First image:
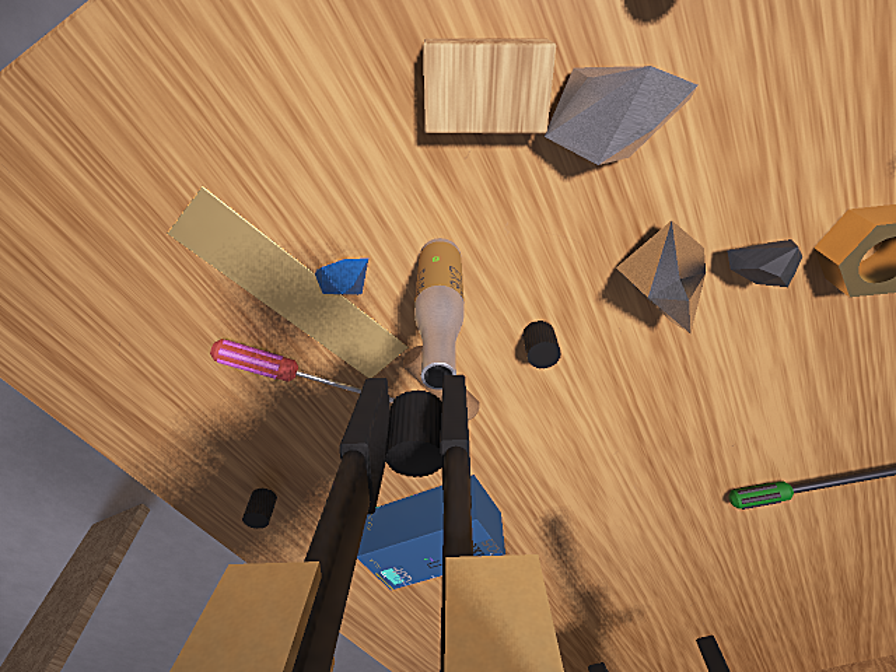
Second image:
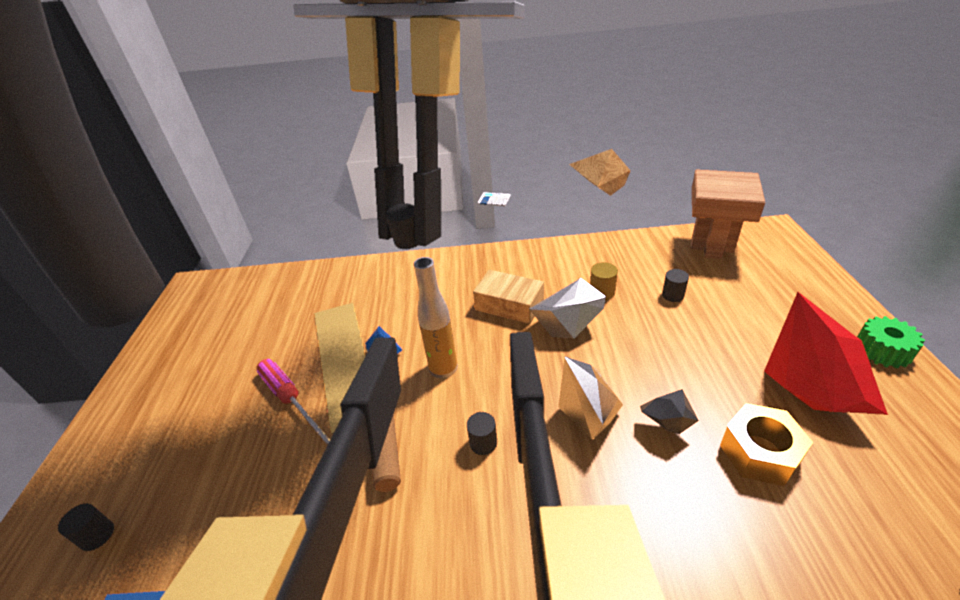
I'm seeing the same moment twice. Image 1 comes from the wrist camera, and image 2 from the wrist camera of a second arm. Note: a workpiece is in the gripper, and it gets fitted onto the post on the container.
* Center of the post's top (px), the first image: (438, 376)
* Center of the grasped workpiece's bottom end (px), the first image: (417, 409)
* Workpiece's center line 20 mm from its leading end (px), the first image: (415, 457)
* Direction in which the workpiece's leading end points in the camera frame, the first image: [-0.01, -0.64, 0.77]
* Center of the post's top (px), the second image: (423, 262)
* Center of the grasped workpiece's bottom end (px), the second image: (408, 240)
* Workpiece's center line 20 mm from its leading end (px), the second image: (401, 213)
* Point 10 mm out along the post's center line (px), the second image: (420, 249)
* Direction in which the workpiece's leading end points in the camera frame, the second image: [0.11, 0.71, 0.69]
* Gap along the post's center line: 16 mm
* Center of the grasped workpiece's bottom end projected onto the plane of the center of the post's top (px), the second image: (413, 261)
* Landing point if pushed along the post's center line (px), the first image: (419, 379)
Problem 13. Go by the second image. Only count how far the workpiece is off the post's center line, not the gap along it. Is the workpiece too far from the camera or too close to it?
Too far from the camera, by 3 mm.
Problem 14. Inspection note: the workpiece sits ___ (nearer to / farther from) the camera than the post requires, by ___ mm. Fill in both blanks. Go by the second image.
Farther from, 3 mm
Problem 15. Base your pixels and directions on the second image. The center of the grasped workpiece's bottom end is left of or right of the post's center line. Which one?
Left
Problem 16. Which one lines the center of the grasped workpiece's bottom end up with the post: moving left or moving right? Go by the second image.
Right
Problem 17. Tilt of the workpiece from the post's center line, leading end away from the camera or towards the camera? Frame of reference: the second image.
Away
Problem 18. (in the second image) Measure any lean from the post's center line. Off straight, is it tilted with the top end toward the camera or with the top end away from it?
Top toward
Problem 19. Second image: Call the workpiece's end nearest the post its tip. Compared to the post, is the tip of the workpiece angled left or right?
Right.
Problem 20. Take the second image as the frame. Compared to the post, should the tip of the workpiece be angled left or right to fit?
Left.
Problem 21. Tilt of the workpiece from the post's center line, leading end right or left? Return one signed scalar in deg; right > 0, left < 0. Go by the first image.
-1
